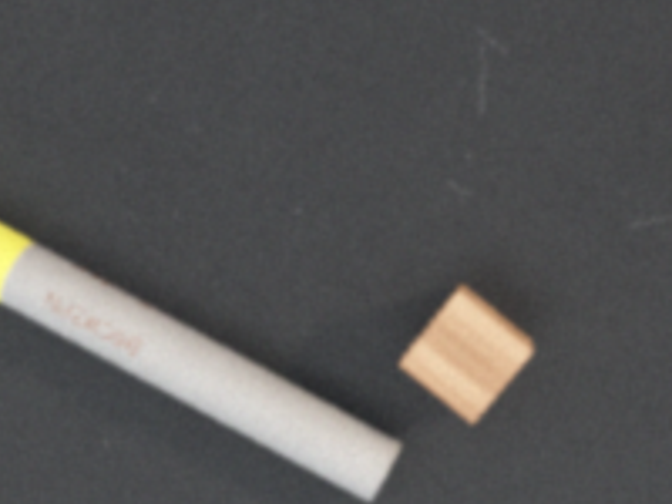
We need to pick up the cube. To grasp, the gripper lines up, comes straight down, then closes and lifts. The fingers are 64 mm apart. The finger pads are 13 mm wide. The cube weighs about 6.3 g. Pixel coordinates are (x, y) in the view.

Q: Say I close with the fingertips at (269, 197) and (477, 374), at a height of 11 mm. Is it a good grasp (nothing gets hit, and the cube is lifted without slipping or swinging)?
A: No.
